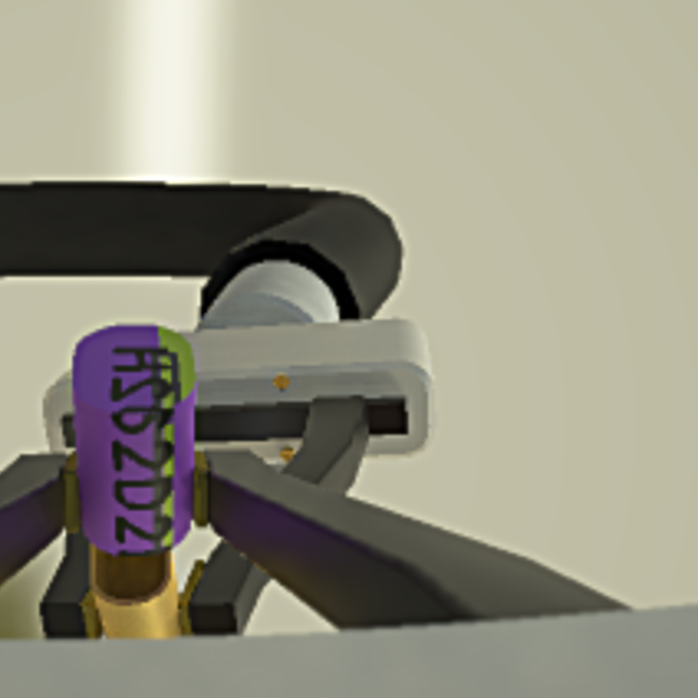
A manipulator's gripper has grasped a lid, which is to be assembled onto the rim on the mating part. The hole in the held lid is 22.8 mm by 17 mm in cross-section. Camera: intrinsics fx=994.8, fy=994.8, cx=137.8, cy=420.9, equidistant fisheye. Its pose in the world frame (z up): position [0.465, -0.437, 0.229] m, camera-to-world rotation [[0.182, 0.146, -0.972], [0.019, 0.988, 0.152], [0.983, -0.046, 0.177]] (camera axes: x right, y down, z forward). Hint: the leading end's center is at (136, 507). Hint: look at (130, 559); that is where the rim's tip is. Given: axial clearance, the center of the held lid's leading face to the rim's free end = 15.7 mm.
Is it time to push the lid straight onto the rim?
Not yet. Swing the lid's back end 7.6° left and 6.3° to the near side, pivoting on its leading end. Shift the lid 3.2 mm left and 1.0 mm to the far side. Then push it straight on.
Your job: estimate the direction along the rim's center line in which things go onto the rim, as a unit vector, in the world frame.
[-0.56, 0.80, 0.22]
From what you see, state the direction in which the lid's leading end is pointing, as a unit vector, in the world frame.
[-0.48, 0.88, 0.09]
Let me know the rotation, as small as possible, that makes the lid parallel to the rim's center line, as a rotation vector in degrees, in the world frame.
[7, 3, 6]
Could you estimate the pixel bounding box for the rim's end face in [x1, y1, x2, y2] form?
[89, 515, 171, 605]
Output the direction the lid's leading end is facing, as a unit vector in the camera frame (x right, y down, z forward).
[0.01, 0.79, 0.61]
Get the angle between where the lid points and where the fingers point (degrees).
59.6
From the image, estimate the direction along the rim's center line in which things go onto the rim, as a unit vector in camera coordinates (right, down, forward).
[0.13, 0.70, 0.70]
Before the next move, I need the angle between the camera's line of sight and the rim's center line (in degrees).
37.7
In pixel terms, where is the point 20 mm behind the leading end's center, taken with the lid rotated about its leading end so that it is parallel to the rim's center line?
(120, 430)
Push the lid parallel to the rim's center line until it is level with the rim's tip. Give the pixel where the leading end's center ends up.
(147, 559)
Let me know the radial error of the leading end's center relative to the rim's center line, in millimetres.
3.3
